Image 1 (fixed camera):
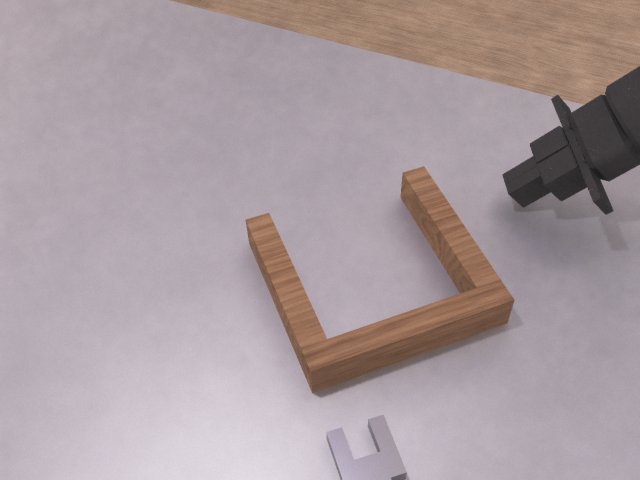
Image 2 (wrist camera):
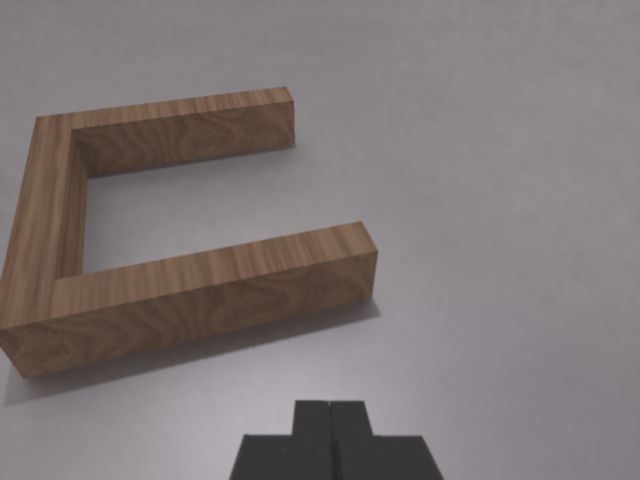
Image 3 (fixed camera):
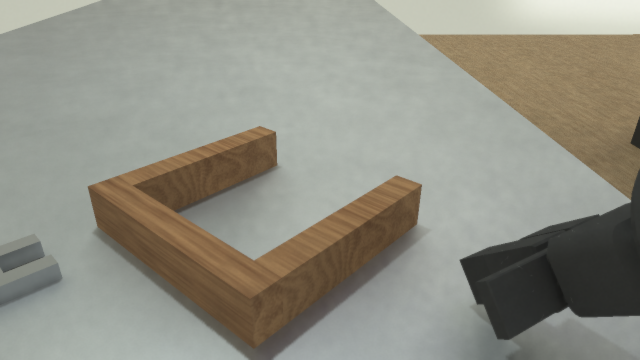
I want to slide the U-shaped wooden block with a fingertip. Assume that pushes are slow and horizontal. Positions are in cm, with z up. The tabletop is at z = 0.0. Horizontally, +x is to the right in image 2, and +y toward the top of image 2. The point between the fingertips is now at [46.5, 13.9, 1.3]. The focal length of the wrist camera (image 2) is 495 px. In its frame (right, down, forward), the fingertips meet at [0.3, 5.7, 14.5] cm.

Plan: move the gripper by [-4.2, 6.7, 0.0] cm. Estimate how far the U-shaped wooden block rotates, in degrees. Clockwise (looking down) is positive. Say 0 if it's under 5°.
0

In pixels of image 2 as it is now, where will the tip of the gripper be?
[220, 268]

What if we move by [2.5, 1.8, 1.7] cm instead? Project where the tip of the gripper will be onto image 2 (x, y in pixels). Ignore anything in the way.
[415, 350]

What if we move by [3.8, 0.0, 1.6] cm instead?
[471, 409]

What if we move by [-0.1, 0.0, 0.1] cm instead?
[324, 434]

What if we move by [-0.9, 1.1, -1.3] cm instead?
[301, 419]
